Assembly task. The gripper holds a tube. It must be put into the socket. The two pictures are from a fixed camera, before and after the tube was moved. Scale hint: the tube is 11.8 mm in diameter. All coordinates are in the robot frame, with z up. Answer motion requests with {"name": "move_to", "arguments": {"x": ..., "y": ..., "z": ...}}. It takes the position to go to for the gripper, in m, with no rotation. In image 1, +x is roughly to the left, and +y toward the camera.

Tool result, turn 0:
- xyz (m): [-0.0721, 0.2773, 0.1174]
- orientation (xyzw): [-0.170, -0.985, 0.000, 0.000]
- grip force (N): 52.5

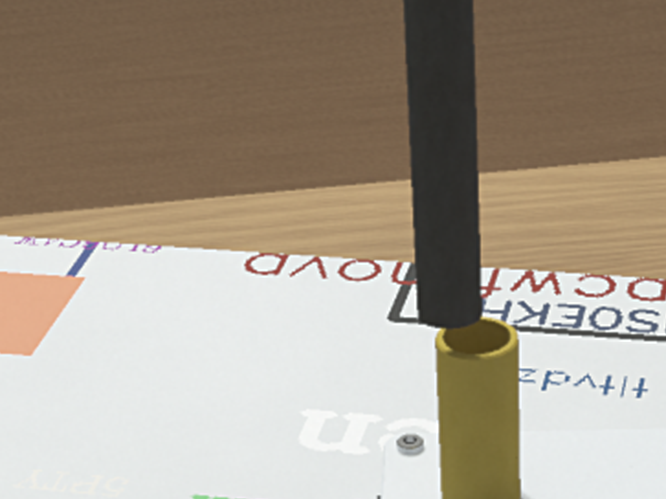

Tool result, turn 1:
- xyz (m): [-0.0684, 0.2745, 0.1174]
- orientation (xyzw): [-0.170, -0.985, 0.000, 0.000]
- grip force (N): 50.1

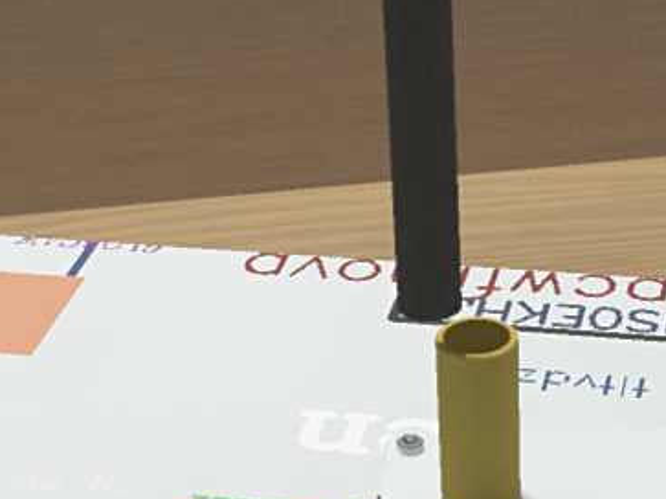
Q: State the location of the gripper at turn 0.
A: [-0.0721, 0.2773, 0.1174]
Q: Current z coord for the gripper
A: 0.1174 m
